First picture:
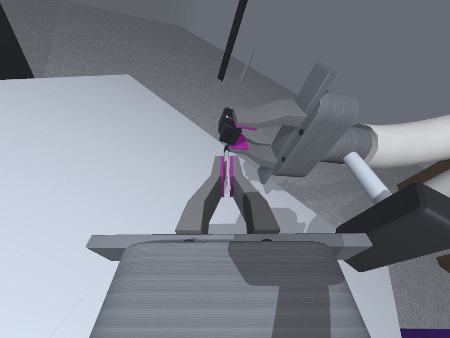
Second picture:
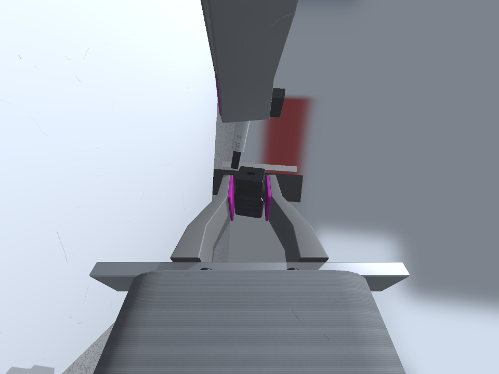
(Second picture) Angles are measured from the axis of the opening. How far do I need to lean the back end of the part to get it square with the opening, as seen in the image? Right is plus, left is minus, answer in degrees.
-11°
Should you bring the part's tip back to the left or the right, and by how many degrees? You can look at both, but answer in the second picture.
The right, 11°
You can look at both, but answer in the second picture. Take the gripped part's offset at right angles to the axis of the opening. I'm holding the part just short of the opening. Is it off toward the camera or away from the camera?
It's off away from the camera.
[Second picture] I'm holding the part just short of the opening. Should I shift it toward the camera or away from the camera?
I should shift it toward the camera.
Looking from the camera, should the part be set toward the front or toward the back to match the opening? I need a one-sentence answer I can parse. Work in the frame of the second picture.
It should be set toward the front.
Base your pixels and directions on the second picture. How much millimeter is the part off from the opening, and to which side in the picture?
10.5 mm to the left
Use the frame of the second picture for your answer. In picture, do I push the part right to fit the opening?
Yes
